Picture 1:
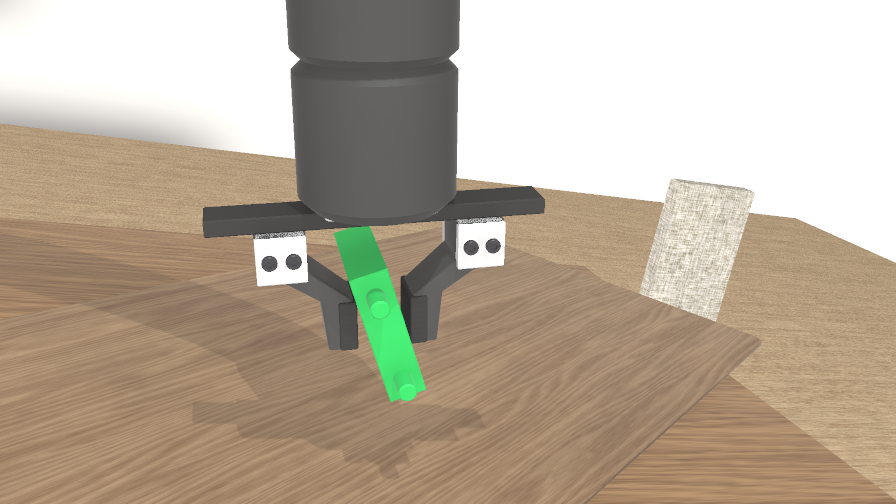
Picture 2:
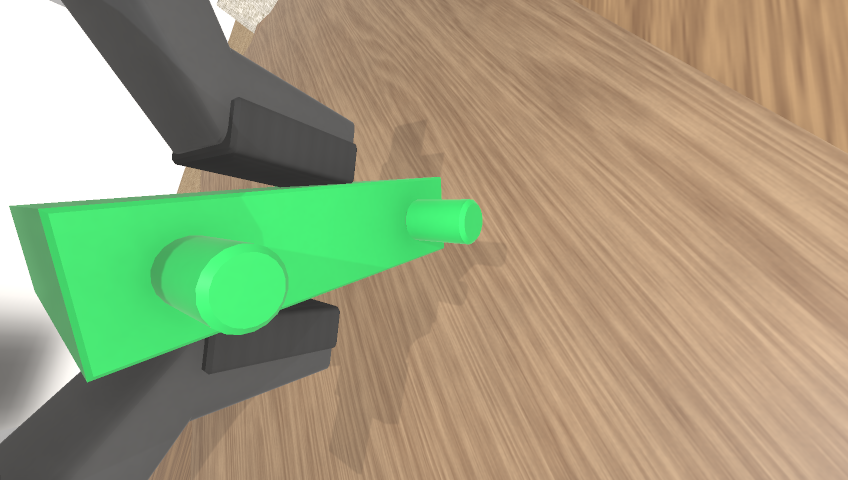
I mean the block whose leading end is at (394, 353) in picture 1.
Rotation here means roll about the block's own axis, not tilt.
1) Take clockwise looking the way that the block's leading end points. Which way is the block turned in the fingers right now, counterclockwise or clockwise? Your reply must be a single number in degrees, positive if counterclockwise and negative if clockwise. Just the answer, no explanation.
-15
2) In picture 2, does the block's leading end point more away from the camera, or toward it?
Toward
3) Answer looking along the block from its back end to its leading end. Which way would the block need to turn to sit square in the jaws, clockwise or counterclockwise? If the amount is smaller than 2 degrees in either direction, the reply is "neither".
Counterclockwise
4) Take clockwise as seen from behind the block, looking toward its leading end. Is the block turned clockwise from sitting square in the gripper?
Yes
